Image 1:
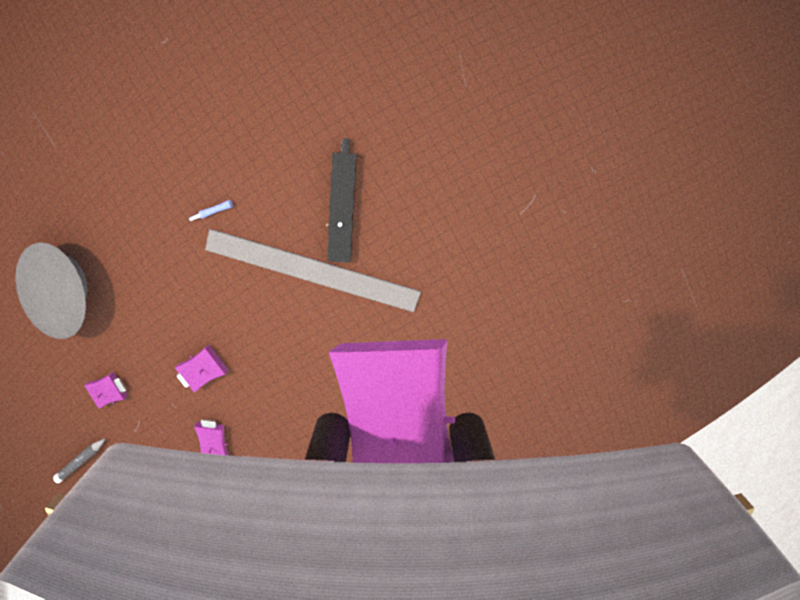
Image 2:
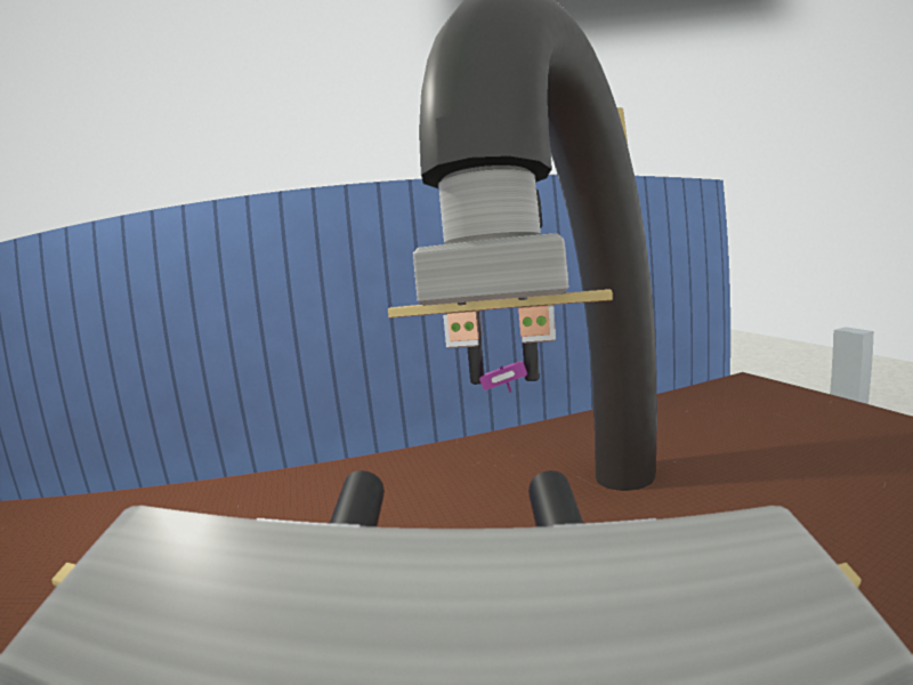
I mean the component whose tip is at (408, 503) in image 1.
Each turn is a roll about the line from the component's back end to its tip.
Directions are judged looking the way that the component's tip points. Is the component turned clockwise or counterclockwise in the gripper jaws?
Clockwise
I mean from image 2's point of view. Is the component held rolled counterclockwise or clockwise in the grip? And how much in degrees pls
16° counterclockwise
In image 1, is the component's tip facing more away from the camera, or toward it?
Away
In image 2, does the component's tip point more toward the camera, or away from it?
Toward
